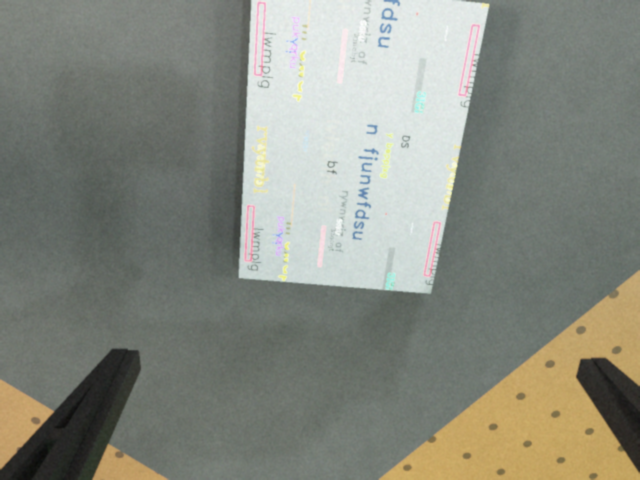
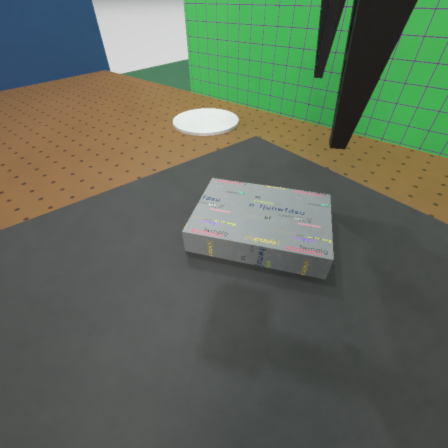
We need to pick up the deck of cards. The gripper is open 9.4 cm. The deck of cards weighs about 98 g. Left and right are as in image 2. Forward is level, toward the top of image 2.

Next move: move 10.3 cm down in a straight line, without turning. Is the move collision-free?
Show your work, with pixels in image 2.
Path of the gripper's tip: (324, 101) to (291, 244)
Height above the table: 9.5 cm to -0.8 cm
After 9.6 cm, a finger hits the table at (295, 199).
Answer: No
